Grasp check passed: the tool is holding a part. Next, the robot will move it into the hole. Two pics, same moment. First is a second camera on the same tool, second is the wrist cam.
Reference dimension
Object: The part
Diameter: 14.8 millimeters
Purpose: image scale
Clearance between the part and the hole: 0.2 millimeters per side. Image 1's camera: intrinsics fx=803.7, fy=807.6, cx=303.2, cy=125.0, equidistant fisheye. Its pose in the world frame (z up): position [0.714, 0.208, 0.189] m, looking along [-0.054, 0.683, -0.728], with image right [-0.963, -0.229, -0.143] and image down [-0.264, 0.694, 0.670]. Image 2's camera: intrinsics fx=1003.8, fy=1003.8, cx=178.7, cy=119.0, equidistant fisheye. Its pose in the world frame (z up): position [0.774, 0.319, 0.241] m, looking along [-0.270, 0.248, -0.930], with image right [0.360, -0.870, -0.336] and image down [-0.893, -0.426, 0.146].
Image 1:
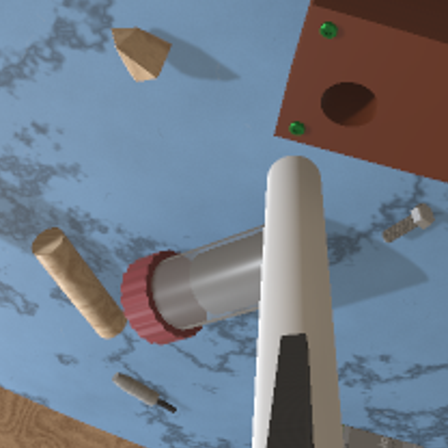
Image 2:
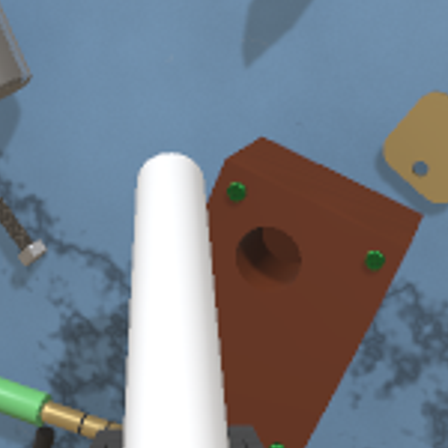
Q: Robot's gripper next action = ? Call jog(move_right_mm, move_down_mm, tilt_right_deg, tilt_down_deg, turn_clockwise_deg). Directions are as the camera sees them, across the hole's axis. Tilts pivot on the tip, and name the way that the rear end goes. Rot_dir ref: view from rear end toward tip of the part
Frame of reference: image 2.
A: jog(20.8, 17.2, -20, -12, 0)
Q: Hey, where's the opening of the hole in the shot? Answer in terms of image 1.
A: [349, 105]
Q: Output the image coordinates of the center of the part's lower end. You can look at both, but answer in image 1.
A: [294, 180]
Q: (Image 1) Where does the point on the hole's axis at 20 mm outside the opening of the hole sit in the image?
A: [341, 159]
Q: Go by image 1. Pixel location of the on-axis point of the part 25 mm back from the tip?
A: [294, 222]
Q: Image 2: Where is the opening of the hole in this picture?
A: [268, 259]
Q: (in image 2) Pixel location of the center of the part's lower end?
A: [170, 184]
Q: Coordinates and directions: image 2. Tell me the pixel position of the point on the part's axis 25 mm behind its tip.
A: [171, 236]
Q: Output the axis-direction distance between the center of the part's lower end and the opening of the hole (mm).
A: 6.7
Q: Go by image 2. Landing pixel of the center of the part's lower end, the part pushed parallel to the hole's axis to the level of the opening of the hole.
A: [180, 177]
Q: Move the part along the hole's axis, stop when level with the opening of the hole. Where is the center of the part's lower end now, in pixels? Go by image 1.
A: [297, 162]
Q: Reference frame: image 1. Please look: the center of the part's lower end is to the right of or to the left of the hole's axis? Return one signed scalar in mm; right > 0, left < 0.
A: -10.9
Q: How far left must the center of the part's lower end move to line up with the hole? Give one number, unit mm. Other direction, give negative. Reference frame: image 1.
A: -10.9
